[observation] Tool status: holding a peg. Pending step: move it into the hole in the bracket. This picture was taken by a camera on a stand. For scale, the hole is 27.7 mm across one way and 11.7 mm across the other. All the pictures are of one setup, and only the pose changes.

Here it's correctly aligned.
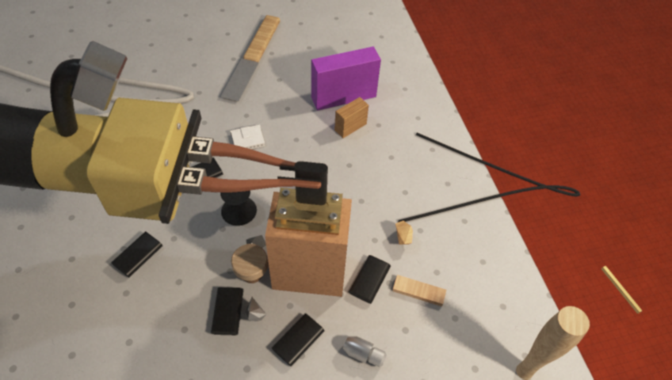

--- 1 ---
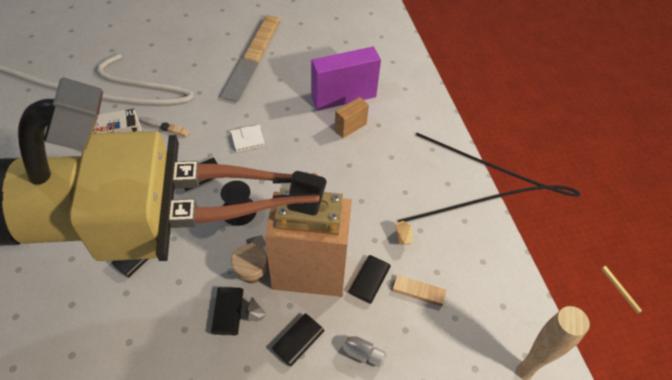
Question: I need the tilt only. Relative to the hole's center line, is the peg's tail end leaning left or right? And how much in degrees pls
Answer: Right, 7 degrees
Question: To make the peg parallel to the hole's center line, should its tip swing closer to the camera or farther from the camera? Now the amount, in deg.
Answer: Closer, 5 degrees
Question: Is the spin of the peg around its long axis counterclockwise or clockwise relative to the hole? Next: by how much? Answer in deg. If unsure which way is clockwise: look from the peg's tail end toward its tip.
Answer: Clockwise, 5 degrees
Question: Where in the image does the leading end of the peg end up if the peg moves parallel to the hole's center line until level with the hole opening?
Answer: (302, 220)

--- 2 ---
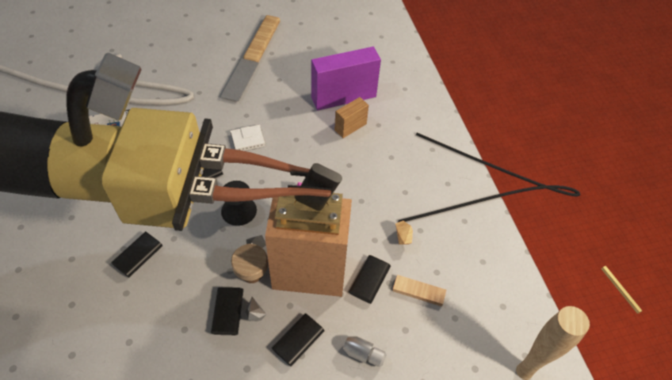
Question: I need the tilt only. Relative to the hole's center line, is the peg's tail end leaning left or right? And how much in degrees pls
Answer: Right, 19 degrees
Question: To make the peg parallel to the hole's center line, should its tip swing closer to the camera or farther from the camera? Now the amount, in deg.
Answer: Closer, 2 degrees
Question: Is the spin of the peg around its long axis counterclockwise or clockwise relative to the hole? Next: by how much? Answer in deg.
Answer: Clockwise, 11 degrees
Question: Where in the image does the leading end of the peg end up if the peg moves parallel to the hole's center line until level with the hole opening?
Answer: (308, 204)

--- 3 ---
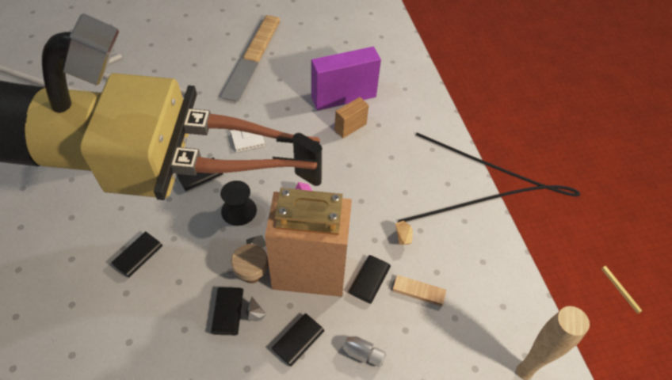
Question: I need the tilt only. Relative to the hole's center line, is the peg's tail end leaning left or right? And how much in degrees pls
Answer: 0 degrees
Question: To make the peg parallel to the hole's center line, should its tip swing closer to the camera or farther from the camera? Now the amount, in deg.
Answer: Closer, 2 degrees
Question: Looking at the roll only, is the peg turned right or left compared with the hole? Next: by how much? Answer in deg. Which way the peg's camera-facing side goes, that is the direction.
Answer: Left, 30 degrees
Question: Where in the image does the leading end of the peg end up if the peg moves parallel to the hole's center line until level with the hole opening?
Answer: (308, 191)

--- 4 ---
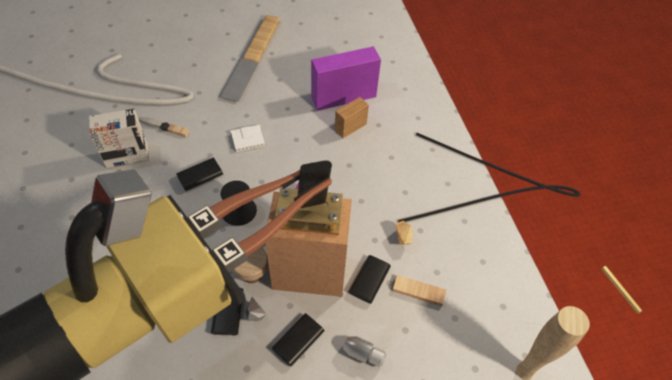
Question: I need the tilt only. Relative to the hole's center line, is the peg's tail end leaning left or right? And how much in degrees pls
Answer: Right, 5 degrees
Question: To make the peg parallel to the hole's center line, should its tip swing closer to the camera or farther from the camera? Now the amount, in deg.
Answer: Farther, 4 degrees
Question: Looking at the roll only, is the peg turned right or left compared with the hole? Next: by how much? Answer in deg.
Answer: Right, 25 degrees
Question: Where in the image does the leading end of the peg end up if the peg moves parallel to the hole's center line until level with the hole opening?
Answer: (311, 202)

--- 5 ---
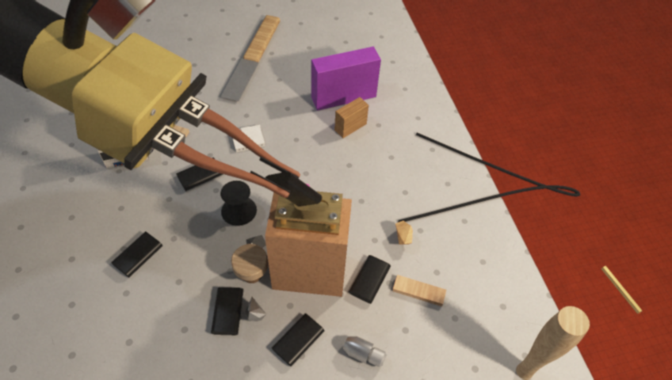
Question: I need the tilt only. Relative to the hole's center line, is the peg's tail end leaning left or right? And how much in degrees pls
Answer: Left, 32 degrees
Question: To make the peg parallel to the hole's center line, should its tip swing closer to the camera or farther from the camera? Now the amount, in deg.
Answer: Closer, 7 degrees
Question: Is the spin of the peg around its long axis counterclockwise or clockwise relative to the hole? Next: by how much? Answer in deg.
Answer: Clockwise, 2 degrees
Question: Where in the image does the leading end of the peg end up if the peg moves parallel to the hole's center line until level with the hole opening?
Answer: (308, 205)

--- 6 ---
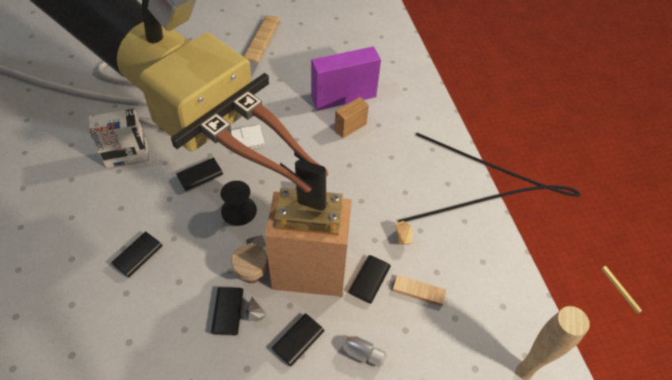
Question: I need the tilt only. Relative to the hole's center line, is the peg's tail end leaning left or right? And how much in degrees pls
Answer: Left, 1 degree
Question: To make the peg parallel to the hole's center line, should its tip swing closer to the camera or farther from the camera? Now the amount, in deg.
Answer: Farther, 5 degrees
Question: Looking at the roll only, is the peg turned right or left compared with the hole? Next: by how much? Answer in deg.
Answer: Left, 16 degrees
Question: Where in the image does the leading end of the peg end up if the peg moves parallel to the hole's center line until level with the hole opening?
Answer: (311, 205)
